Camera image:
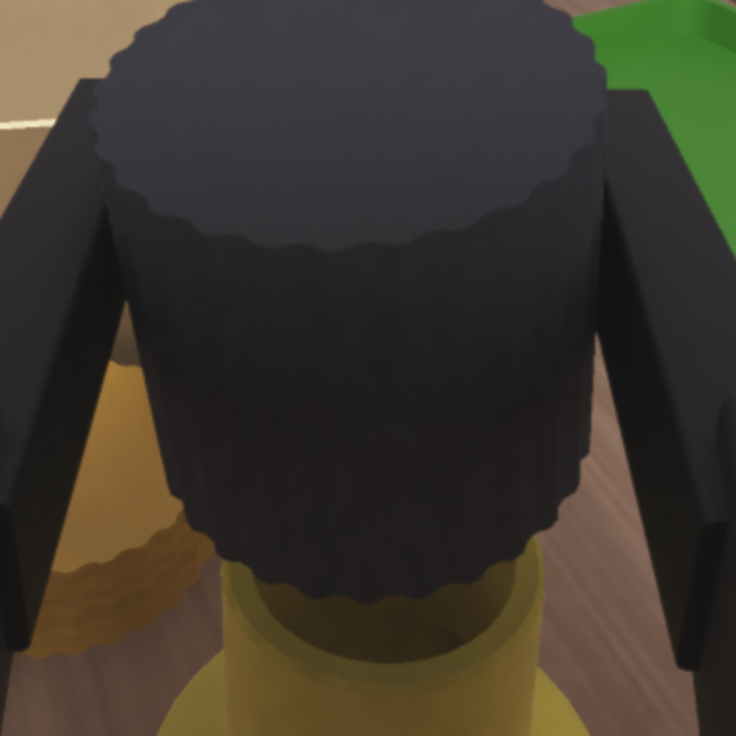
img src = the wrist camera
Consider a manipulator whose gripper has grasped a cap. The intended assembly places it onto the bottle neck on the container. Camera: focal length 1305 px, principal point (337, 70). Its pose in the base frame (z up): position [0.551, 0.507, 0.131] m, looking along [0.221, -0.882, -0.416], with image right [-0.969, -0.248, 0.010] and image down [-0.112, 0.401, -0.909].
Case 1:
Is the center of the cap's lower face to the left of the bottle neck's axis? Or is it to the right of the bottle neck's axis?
left
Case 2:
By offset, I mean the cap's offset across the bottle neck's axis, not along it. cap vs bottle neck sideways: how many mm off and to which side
1.1 mm, left
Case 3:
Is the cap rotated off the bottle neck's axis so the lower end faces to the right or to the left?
right
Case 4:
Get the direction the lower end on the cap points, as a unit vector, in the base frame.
[-0.04, -0.16, -0.99]
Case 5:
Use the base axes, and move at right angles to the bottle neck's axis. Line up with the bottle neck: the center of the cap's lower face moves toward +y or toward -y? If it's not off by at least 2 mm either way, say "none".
none
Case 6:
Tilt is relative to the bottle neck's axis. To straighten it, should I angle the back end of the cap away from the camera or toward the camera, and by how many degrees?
Away from the camera, 9 degrees
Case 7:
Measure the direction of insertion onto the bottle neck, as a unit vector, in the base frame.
[0.00, 0.00, -1.00]
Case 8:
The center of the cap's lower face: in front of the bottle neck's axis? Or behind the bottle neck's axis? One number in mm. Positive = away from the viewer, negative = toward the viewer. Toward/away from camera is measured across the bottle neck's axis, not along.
-0.1
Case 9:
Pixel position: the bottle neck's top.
(382, 553)
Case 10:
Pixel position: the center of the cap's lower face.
(373, 413)
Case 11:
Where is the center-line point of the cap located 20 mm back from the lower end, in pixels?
(357, 216)
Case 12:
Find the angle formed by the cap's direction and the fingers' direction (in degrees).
84
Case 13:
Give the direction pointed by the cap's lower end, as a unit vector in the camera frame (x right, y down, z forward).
[0.07, 0.83, 0.55]
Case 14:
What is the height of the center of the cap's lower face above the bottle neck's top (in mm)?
14.7
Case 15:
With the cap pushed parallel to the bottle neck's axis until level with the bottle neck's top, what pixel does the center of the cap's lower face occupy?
(369, 554)
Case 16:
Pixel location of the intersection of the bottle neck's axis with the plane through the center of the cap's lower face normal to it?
(387, 413)
